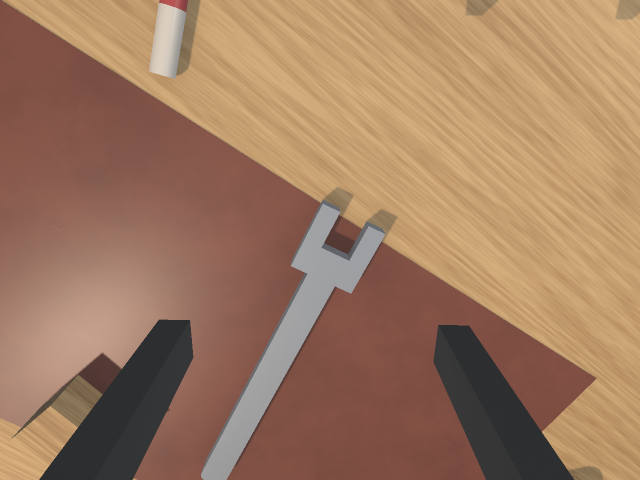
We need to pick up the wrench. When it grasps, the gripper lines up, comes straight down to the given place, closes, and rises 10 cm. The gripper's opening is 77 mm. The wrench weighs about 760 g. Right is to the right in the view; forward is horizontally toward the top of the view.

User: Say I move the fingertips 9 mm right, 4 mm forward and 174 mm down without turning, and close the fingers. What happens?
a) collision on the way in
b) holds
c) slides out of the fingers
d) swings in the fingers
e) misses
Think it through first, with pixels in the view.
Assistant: Open fingertips: [275, 202] and [382, 204]
Their height above the table: 5 mm
Way in: clear.
The fingers overlap it by 9 mm from their tips.
Width at the pads: 15 mm
Once gripped, the pads press on it about 15° from head-on.
Weight: about 760 g
Center of mass: [281, 349], 124 mm horizontally from the middle of where it's gripped
That's more twist than the pads can resist.
Answer: d
